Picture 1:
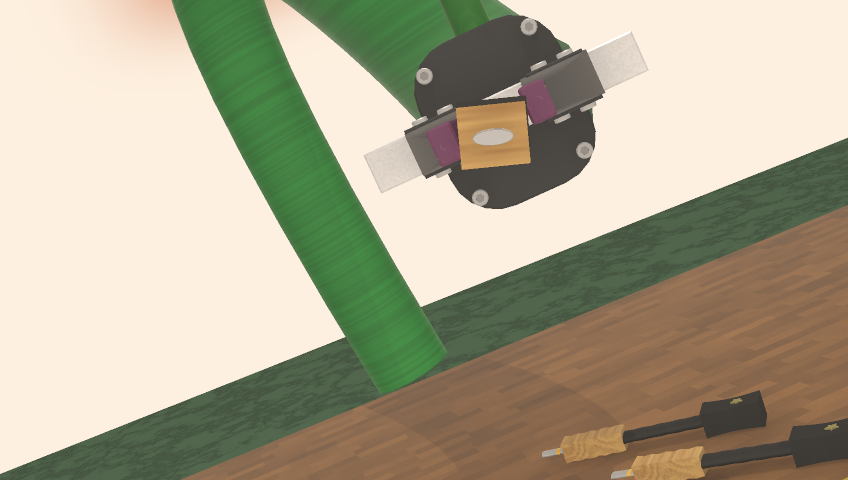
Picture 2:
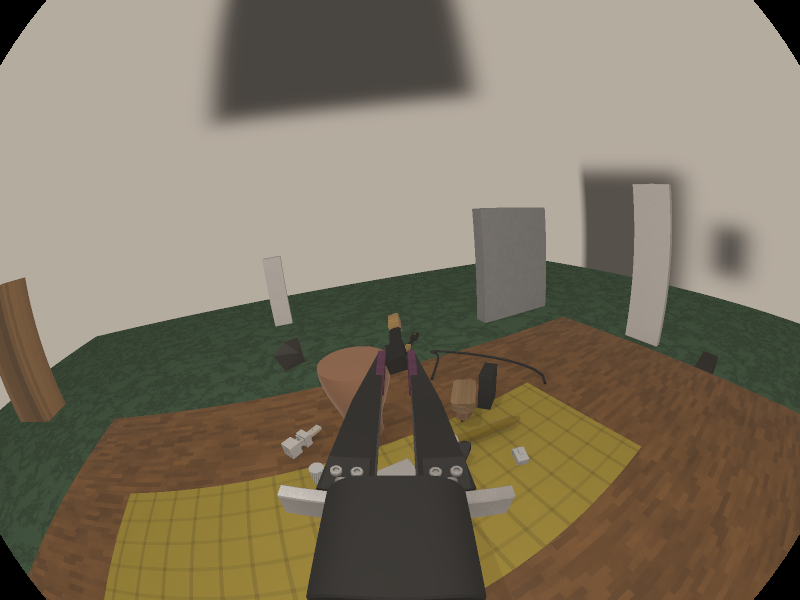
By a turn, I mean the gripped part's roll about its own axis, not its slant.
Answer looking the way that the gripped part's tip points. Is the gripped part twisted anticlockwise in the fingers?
yes

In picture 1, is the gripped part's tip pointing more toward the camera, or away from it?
toward
